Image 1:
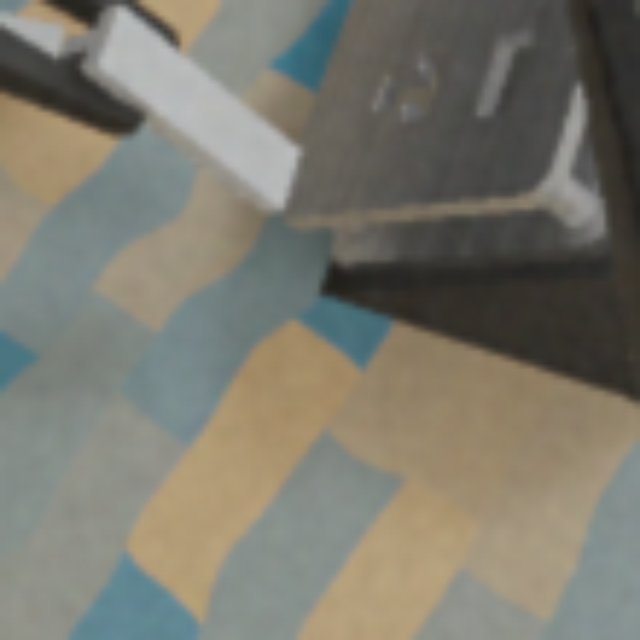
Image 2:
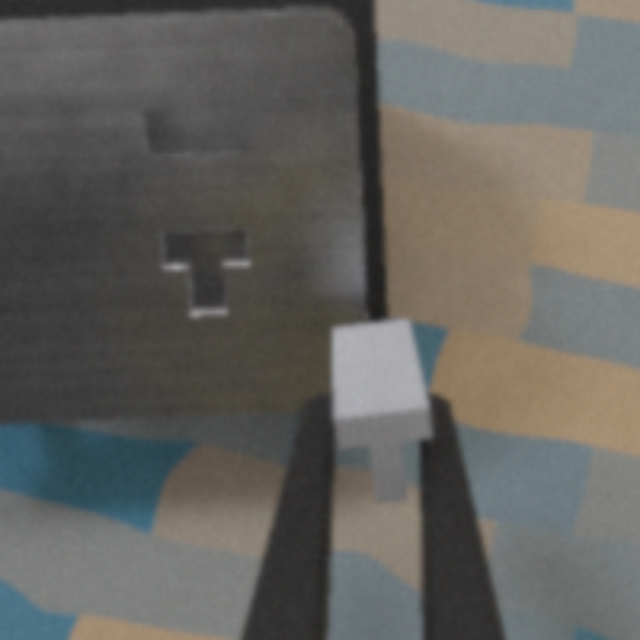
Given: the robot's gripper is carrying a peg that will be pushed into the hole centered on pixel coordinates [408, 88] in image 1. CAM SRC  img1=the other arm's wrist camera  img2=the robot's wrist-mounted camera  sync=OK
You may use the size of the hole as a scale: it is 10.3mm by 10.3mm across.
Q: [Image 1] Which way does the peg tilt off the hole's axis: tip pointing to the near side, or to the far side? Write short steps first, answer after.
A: If it were straight, the peg would be seen about 56° from end-on
It's seen about 54° from end-on
Its rear end leans 56 - 54 = 2° to the near side, so its tip points to the far side
Answer: far side

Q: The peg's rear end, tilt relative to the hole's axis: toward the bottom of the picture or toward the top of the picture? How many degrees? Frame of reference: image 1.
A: 0°

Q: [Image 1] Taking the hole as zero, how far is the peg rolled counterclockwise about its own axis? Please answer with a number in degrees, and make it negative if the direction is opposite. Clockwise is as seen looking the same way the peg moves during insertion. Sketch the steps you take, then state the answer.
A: Across its tip, its midline runs from (257, 214) to (275, 155)
Matched to the hole, that would run from (256, 214) to (277, 155)
So it's rolled about 4° counterclockwise
Answer: +4

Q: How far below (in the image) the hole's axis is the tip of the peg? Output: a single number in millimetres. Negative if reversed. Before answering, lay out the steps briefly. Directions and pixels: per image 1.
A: Tip at (267, 184), hole at (408, 88)
Gap along the axis ≈ 9.6 mm
Pushed straight in, it lands at (313, 221)
Its miss has a component of 163.6 px toward the bottom of the picture
Scale that way ≈ 7.34 px/mm
Offset = 163.6 / 7.34 = 22.3 mm
Answer: +22.3

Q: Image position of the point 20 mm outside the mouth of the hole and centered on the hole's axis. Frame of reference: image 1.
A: (314, 5)

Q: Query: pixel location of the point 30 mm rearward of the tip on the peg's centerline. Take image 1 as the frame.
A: (113, 63)

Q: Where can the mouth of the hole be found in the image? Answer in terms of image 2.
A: (206, 272)

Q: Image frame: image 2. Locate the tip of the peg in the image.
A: (374, 360)

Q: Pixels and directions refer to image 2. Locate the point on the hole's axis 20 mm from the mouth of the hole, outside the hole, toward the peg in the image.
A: (187, 314)

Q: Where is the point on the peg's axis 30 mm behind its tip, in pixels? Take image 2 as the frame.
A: (384, 440)

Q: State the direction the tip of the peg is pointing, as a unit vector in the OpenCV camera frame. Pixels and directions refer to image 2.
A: [-0.05, -0.24, 0.97]

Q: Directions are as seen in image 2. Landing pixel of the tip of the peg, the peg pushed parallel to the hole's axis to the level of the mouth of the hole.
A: (374, 338)

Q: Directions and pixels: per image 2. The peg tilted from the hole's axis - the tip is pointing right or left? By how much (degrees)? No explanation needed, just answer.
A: left, 1°
